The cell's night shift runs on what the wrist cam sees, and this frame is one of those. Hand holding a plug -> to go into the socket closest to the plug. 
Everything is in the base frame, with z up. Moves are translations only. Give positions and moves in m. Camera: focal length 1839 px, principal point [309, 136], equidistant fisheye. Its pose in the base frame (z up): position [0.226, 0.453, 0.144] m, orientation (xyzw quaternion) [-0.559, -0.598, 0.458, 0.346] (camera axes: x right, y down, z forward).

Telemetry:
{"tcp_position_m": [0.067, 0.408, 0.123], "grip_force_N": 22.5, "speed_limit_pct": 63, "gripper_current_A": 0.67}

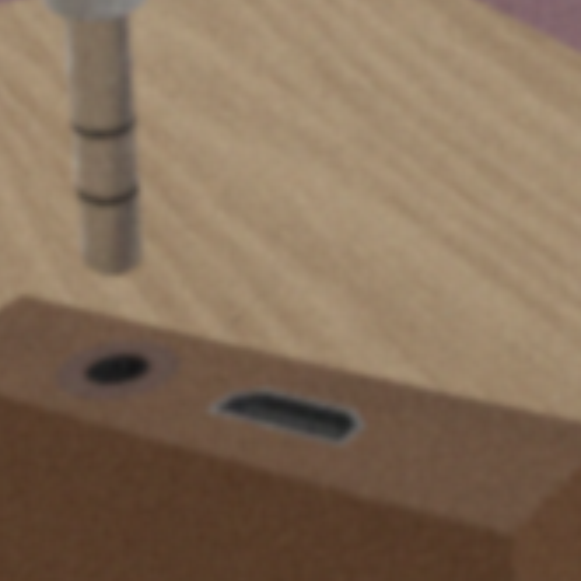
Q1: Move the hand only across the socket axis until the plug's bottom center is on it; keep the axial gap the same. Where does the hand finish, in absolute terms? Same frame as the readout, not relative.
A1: [0.071, 0.408, 0.123]
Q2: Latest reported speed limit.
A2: 63%
